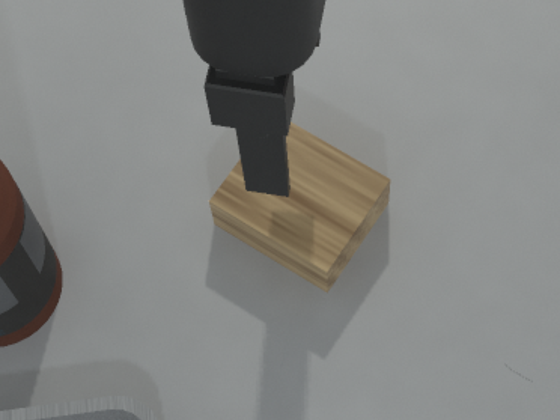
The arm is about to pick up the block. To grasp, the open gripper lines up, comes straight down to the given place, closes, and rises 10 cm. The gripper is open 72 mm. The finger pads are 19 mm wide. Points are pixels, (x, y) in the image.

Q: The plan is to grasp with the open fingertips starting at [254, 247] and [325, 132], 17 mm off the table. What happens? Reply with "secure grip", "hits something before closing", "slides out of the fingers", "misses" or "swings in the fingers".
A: secure grip
